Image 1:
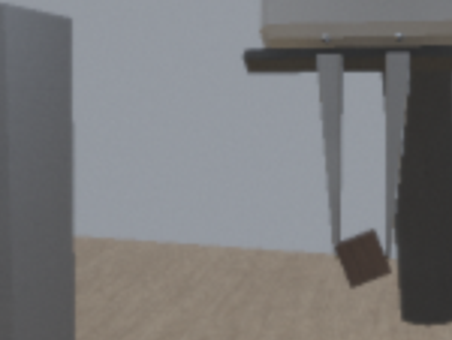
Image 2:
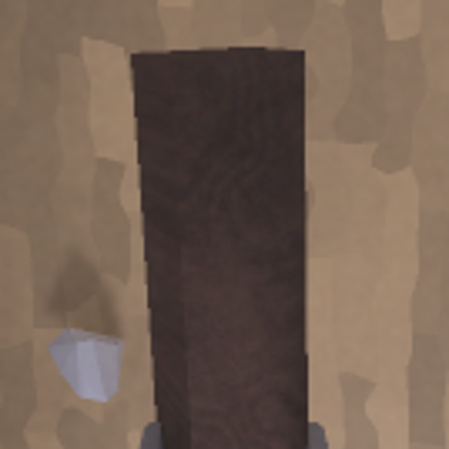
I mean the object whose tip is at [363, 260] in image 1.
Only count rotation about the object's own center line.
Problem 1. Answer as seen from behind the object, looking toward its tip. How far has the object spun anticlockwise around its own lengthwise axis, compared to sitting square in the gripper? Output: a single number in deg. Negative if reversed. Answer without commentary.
-21
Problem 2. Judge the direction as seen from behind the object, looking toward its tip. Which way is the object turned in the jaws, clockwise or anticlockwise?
clockwise
